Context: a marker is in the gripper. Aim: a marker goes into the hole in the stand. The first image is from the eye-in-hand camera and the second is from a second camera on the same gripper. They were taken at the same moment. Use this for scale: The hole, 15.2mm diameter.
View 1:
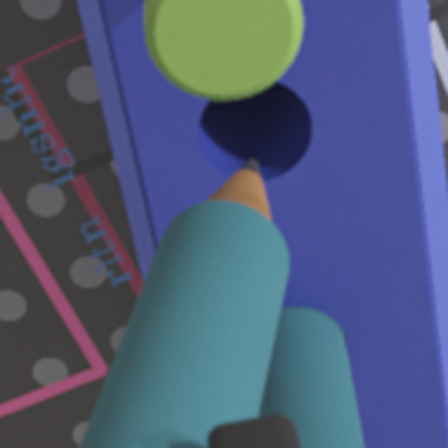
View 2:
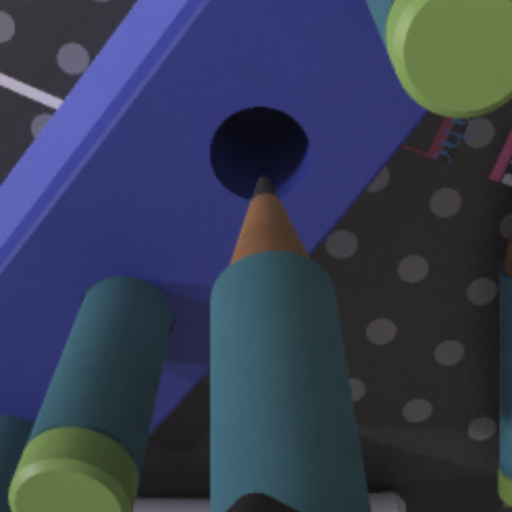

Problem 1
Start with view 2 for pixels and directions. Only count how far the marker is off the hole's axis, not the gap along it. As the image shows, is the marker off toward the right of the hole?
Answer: Yes

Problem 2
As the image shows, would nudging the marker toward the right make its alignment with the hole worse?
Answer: Yes

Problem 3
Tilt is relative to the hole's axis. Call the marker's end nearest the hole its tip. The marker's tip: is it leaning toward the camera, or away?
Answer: toward

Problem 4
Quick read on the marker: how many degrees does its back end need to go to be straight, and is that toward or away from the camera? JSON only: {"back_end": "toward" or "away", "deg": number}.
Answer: {"back_end": "toward", "deg": 10}

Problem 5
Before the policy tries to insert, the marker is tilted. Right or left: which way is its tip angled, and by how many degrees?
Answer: Left, 4 degrees
